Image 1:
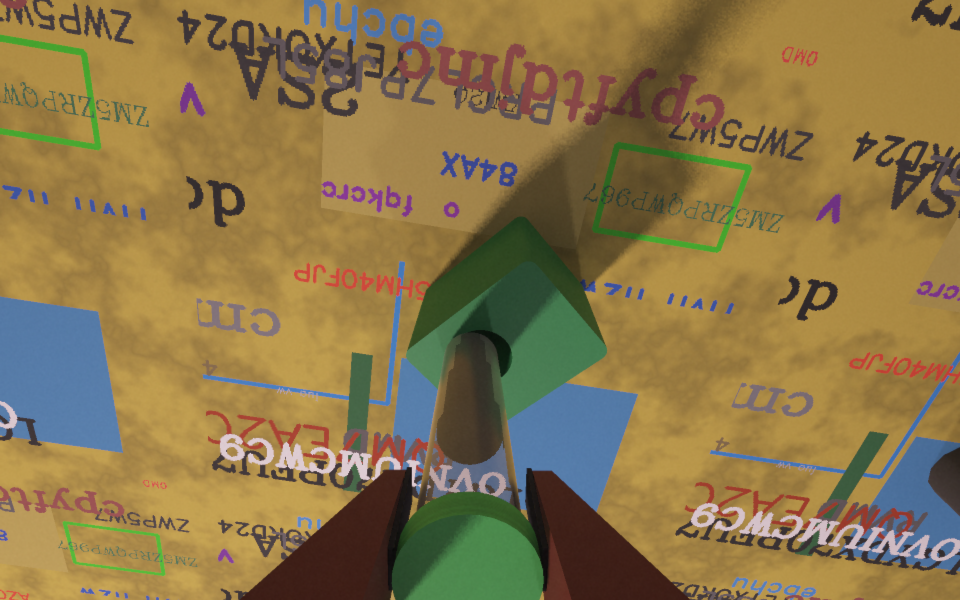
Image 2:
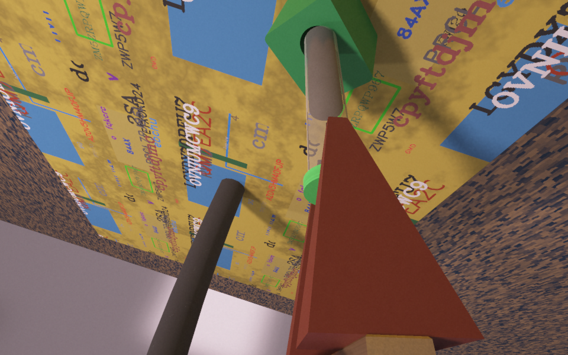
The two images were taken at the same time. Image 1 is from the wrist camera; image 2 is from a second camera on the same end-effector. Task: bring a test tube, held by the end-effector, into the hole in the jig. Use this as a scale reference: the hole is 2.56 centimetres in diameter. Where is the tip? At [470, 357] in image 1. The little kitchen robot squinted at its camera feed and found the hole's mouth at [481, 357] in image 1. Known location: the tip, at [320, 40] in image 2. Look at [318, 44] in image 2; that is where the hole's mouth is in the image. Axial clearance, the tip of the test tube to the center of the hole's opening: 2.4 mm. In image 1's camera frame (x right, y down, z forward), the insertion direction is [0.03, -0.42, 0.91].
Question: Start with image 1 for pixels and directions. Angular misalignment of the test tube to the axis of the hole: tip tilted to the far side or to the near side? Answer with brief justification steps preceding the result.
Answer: Tip at [470, 357]
50 mm back along its center line: [470, 408]
If it were straight, that would be at [463, 440]
The difference has a component of 29.1 px to the near side
At about 2.57 px/mm, that's 29.1 / 2.57 = 11.3 mm
Its tail end leans asin(11.3 / 50) = 13° that way, so its tip points to the far side
Answer: far side
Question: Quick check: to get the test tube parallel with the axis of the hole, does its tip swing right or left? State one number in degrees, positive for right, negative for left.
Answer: 2
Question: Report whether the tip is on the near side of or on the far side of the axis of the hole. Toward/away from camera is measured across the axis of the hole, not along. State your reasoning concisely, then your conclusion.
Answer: Image 1: tip at [470, 357], hole at [481, 357]
Image 2: tip at [320, 40], hole at [318, 44]
Let g be the gap along the axis, d the offset away from image 1's camera, and s the offset to the right in image 1
s ≈ -4.2 mm
In image 1 it looks 0.2 mm out along the axis: 0.52 g + 0.85 d + 0.02 s = 0.2
In image 2 it looks 0.5 mm across the axis (right is positive): -0.99 d + 0.14 s = 0.5
Solving: g = 2.3 mm, d = -1.1 mm
Answer: near side
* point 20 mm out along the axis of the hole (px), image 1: [479, 385]
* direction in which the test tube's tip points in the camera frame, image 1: [-0.01, -0.21, 0.98]
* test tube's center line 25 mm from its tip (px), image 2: [322, 62]
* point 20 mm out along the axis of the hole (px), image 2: [312, 59]
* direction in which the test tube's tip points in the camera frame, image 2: [0.02, -0.81, 0.58]
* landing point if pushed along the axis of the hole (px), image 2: [320, 39]
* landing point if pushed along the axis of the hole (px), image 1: [471, 354]
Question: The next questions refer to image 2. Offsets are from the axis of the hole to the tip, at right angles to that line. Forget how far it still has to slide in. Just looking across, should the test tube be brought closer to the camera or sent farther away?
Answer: farther away
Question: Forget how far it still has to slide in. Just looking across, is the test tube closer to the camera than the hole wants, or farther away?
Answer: closer
